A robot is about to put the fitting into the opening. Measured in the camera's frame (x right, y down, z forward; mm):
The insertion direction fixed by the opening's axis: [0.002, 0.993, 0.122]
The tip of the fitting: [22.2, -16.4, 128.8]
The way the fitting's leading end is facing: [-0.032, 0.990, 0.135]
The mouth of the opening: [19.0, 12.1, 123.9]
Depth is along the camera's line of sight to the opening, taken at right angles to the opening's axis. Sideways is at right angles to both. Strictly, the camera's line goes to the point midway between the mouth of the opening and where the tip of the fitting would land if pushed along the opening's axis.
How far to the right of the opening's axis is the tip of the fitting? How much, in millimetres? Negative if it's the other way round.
1.9
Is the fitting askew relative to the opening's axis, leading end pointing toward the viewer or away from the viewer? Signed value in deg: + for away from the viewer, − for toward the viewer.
0.5
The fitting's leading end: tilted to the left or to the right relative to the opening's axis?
left
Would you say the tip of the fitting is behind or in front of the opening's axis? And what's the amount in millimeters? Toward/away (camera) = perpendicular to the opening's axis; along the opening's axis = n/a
behind, 8.8 mm
